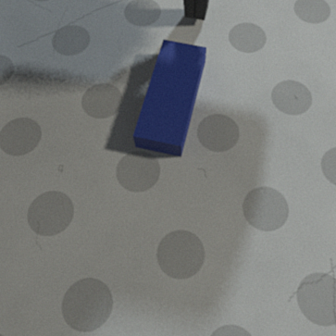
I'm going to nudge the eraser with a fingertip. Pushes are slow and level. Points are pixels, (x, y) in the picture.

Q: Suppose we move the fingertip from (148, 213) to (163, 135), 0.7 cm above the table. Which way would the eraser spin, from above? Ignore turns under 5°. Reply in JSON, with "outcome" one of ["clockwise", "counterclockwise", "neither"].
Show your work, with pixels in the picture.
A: In the picture, it goes mostly up.
The center of mass is at (172, 95).
The push's line passes through the center of mass.
Pushing up, through the center of mass, slides it with almost no turn.
Answer: {"outcome": "neither"}
